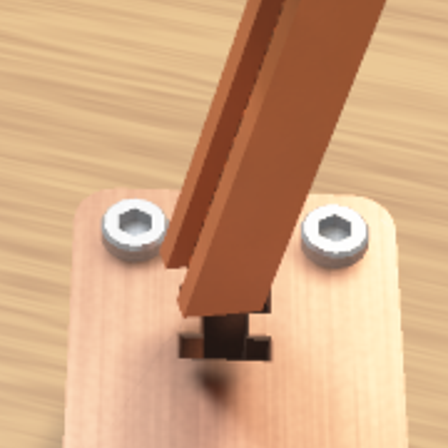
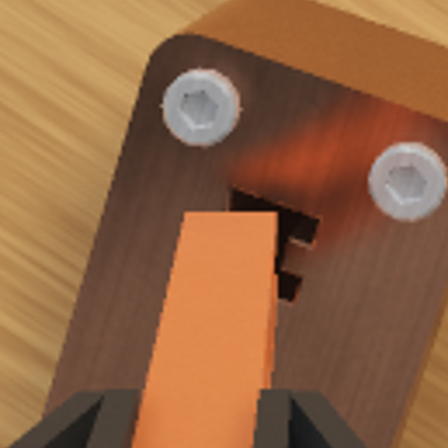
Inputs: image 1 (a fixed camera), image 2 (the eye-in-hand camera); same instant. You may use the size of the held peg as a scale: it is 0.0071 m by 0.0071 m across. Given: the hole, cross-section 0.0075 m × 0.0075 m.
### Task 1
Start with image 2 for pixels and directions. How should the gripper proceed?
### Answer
Swing the held peg's rear end 11° left and 3° up in the image, pivoting on its tip. Roll it 17° clockwise, as seen from its rear end. Shift the held peg 1.3 mm right and 0.8 mm down in the image. Then guide it straight in.
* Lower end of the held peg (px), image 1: (210, 281)
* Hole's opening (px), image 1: (224, 323)
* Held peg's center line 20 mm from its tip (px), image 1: (267, 130)
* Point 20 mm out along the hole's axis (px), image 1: (234, 172)
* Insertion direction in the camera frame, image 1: [0.04, 0.70, 0.72]
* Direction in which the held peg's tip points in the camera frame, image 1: [-0.15, 0.68, 0.72]
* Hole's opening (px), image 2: (262, 246)
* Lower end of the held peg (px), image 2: (231, 254)
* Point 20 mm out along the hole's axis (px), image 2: (201, 322)
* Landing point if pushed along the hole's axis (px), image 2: (246, 236)
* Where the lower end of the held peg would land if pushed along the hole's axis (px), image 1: (208, 319)

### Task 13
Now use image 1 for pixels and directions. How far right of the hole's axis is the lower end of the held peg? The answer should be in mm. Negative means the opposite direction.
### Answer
-1.5

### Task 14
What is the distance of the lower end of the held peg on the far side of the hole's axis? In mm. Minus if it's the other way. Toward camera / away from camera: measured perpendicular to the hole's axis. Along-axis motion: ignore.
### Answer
0.3
